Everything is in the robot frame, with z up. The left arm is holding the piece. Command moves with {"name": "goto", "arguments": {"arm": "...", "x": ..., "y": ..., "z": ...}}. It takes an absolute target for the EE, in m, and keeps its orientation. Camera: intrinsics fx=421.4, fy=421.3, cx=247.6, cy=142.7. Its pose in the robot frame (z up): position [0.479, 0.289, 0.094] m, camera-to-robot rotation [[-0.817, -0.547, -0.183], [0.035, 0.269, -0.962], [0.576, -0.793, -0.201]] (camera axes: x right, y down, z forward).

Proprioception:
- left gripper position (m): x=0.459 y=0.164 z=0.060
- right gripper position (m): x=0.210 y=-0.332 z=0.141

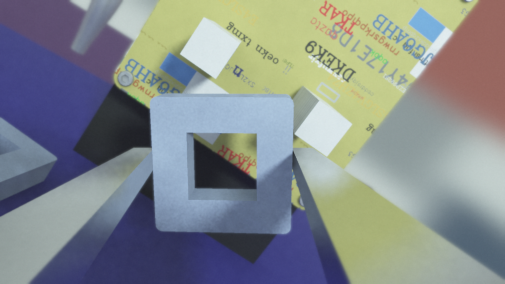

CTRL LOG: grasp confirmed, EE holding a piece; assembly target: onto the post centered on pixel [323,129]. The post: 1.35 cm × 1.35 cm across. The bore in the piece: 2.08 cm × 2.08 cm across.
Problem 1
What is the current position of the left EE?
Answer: x=0.459 y=0.164 z=0.060
